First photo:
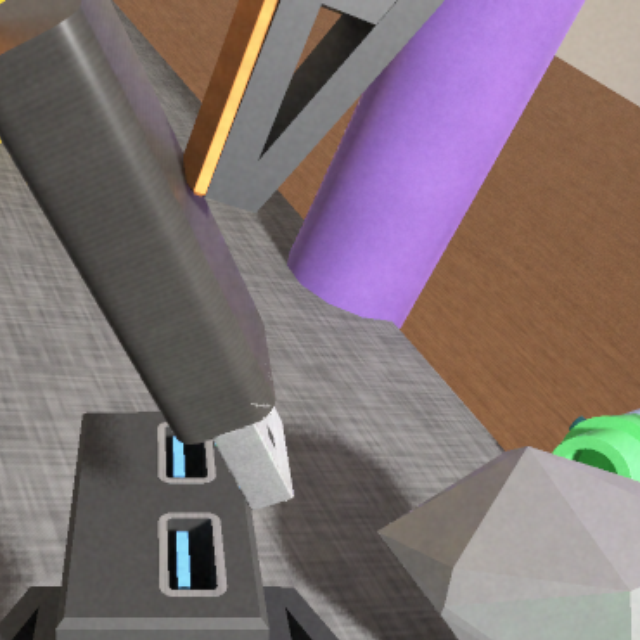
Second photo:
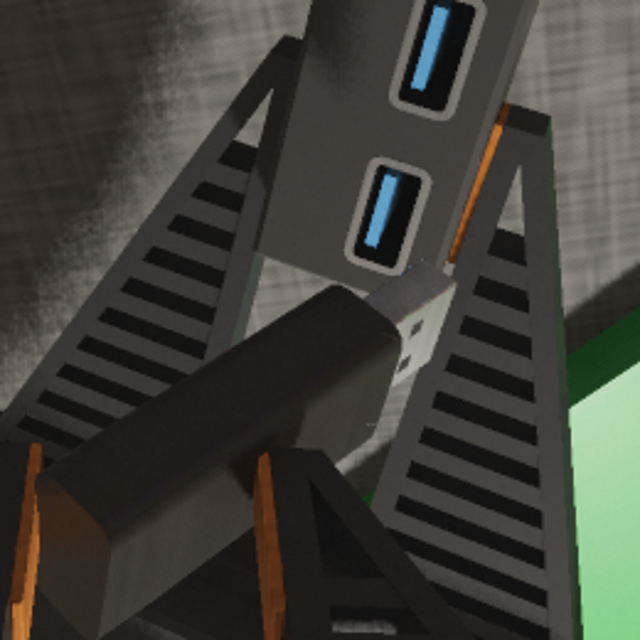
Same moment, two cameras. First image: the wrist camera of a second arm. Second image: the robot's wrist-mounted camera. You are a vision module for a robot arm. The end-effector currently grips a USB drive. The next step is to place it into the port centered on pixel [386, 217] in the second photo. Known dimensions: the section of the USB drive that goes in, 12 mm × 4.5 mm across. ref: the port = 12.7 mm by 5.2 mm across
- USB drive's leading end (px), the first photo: [267, 465]
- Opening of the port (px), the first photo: [191, 552]
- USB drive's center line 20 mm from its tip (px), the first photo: [190, 317]
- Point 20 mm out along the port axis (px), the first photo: [193, 397]
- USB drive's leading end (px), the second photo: [427, 309]
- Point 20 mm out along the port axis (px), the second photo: [342, 310]
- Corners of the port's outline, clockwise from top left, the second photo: [378, 163], [423, 177], [394, 269], [351, 254]
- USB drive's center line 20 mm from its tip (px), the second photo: [300, 397]
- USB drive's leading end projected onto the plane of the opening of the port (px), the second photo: [449, 250]
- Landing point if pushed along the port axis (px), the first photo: [261, 561]
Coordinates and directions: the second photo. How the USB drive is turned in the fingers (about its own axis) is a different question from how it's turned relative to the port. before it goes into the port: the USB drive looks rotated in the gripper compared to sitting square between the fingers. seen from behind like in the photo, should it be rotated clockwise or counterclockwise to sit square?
counterclockwise
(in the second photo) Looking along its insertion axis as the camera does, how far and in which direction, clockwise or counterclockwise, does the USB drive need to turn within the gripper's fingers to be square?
It needs to turn 8° counterclockwise in the fingers.
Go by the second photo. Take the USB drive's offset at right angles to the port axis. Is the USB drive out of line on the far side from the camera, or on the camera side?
On the far side from the camera, 1.0 mm.
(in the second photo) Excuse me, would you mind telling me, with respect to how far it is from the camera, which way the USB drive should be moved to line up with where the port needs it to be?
Nearer the camera
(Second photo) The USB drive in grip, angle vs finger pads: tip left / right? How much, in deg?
Right, 46 deg
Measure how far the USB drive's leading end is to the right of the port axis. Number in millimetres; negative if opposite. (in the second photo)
+7.8
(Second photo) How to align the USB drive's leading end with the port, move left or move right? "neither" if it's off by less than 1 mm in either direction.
Left
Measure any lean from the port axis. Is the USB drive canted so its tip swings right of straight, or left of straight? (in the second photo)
Right
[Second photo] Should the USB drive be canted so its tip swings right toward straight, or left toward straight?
Left
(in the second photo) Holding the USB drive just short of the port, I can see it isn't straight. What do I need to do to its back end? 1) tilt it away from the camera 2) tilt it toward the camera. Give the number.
2
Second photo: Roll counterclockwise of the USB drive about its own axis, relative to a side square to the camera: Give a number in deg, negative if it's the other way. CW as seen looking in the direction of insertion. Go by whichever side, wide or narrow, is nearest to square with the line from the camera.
+25
